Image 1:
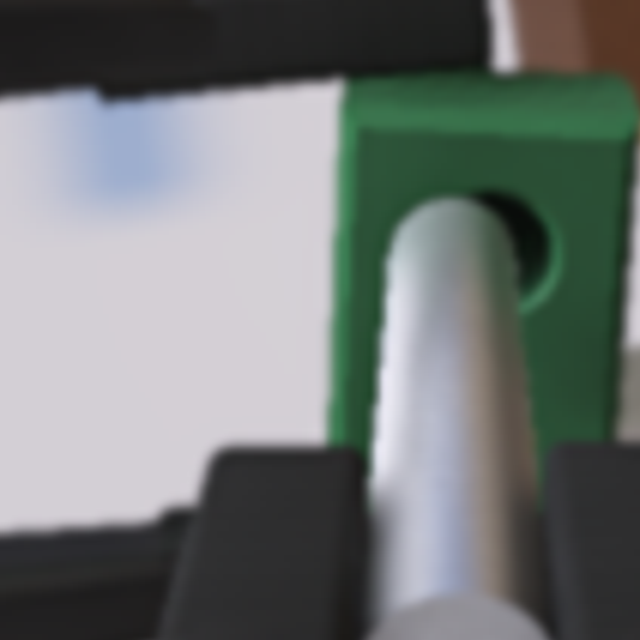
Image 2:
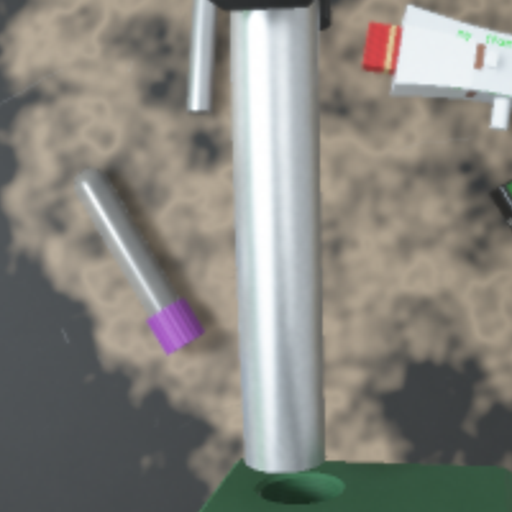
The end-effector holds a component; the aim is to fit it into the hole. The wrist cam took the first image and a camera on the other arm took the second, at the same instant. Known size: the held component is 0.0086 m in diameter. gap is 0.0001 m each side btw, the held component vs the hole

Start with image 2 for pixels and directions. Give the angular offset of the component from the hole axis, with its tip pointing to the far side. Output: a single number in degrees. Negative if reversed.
0.0

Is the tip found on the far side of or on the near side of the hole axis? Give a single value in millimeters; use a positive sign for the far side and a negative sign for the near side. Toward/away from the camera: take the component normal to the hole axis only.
-2.7

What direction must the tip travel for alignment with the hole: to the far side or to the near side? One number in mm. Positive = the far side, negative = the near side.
2.7
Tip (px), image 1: [452, 258]
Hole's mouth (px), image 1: [492, 255]
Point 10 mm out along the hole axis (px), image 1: [496, 297]
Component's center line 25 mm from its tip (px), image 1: [454, 379]
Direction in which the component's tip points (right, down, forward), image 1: [0.01, -0.26, 0.96]
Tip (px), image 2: [285, 458]
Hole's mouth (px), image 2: [300, 487]
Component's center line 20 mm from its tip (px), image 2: [279, 270]
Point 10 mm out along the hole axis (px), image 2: [297, 400]
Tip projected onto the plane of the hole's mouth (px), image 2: [286, 496]
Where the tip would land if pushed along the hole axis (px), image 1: [452, 241]

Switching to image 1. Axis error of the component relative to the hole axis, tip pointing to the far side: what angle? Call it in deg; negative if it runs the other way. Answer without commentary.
0.0

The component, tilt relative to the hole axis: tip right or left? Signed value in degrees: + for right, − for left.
0.0

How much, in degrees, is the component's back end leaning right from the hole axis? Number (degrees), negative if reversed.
0.0
